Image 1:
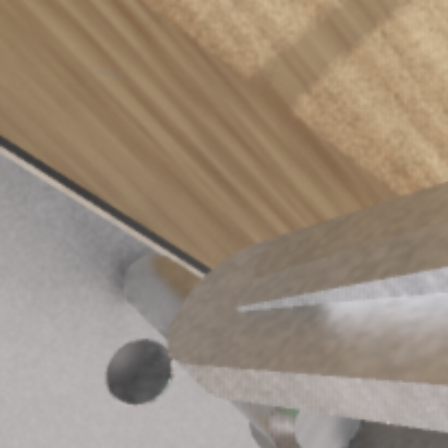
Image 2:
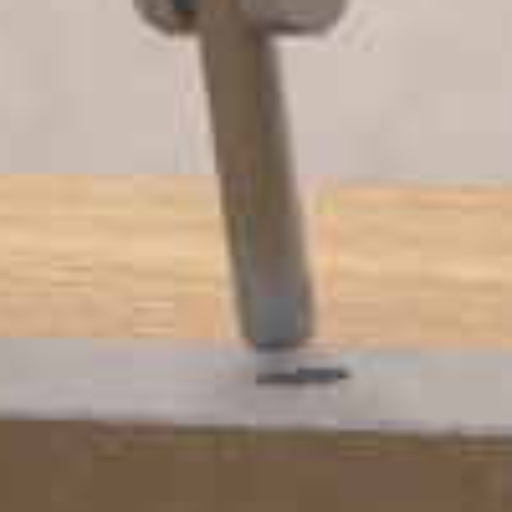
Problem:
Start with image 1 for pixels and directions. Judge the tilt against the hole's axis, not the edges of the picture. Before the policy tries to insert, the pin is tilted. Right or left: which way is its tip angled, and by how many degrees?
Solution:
Right, 6 degrees

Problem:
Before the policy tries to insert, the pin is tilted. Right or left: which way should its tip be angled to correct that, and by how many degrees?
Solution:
Left, 6 degrees

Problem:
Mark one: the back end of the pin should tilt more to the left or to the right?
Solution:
right

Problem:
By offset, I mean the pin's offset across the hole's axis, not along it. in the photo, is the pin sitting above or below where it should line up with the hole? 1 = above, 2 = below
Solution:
1

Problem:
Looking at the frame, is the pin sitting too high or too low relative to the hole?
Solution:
Too high

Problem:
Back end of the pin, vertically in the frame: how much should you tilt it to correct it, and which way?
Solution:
2°, up

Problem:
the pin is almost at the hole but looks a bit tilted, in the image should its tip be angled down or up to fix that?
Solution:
its tip should be angled down.
